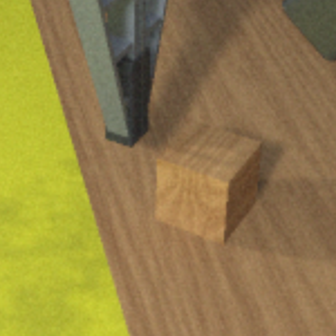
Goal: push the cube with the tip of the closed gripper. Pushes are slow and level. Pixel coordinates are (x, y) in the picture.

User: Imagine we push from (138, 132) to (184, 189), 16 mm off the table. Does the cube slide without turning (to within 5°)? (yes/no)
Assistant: no
